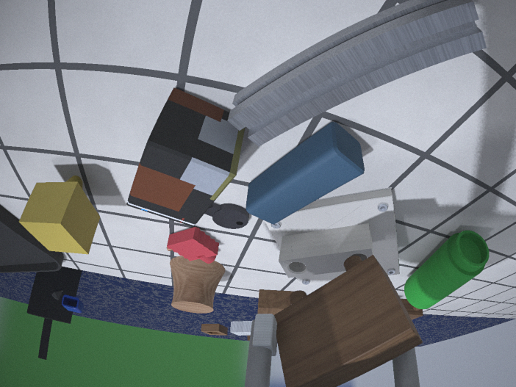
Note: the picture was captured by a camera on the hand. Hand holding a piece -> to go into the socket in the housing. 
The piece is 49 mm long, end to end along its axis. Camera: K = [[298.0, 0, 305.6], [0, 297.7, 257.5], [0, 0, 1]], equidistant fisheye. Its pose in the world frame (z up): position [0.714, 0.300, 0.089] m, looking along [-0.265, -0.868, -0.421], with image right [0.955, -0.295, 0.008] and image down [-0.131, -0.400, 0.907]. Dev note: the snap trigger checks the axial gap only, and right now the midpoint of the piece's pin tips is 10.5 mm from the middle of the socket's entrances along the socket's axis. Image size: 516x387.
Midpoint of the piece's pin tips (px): [324, 278]
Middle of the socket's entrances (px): [327, 264]
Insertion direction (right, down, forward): [0.06, -0.78, 0.62]
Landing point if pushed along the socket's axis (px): [324, 261]
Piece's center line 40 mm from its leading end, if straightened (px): [320, 357]
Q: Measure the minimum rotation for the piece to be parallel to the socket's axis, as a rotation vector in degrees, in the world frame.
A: [3, -17, 4]
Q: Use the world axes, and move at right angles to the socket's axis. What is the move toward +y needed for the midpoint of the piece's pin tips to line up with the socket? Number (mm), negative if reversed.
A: -2.1
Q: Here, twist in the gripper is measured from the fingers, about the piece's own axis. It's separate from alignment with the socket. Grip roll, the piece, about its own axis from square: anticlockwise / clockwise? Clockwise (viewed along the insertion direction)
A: Anticlockwise
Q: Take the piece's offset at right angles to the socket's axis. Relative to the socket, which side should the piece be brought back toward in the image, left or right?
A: Right
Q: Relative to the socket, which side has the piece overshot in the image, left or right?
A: Left
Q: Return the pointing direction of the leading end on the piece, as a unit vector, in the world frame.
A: [-0.30, -0.29, -0.91]
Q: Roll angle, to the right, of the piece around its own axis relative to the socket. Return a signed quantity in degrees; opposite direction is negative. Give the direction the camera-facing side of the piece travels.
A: -17
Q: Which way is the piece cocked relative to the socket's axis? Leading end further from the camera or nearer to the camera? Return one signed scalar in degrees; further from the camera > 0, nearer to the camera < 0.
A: 8
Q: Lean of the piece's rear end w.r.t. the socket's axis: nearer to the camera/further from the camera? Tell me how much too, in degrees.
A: Nearer, 8 degrees
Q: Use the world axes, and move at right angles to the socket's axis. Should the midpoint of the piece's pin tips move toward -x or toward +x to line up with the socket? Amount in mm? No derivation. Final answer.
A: +x, 0.7 mm
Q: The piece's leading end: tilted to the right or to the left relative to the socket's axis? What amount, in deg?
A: Left, 16 degrees
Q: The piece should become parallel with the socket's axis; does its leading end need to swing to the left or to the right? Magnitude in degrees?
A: Right, 16 degrees
